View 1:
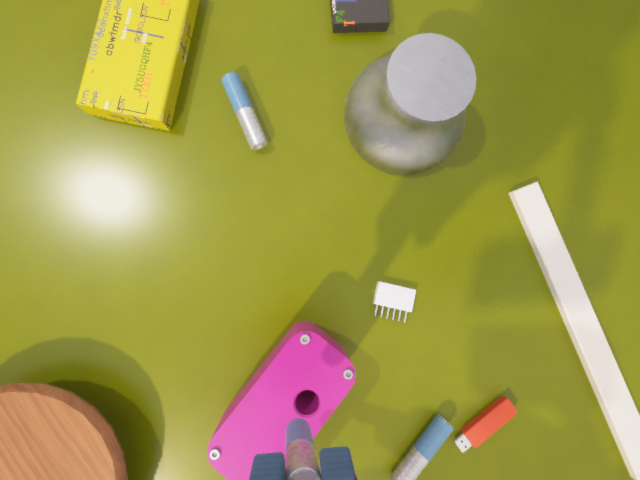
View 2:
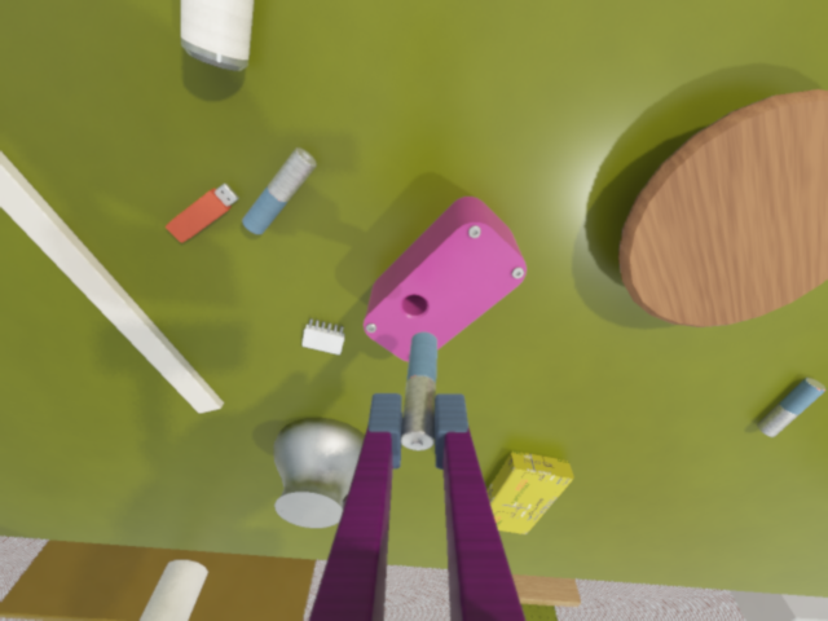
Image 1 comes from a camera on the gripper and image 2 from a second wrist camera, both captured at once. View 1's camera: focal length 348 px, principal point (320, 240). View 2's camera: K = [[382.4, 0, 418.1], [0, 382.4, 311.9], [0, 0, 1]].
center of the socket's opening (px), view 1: (307, 403)
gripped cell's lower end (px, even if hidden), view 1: (298, 431)
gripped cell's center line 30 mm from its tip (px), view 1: (301, 466)
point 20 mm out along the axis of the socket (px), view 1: (309, 422)
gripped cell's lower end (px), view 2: (424, 340)
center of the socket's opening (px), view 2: (414, 306)
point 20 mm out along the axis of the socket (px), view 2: (412, 333)
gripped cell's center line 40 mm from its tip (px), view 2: (417, 430)
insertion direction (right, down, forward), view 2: [0.02, -0.57, 0.82]
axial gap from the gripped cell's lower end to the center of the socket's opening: 26 mm
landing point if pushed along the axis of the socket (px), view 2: (424, 304)
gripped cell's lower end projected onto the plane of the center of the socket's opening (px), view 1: (297, 406)

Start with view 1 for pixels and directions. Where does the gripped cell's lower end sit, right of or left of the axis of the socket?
left

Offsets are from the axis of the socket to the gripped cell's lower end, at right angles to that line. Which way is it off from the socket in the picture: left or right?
Left

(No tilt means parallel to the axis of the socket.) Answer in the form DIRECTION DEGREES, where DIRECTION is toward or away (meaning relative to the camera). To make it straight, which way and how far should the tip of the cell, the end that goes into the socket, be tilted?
toward 5.9

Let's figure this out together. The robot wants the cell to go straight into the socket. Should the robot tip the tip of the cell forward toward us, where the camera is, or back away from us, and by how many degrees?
Forward toward us, 5.9 degrees.

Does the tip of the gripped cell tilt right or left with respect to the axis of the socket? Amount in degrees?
left, 2.0°

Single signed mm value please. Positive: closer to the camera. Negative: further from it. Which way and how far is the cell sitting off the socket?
-1

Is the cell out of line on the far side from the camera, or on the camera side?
On the far side from the camera, 1 mm.

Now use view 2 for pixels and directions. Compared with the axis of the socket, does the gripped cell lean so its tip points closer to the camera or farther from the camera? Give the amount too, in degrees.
closer, 6.0°

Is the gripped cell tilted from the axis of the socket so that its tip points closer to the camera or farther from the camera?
closer

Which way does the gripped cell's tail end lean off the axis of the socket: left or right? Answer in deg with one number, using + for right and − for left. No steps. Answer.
-1.9

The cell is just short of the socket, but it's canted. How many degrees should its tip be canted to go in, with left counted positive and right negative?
+1.9°
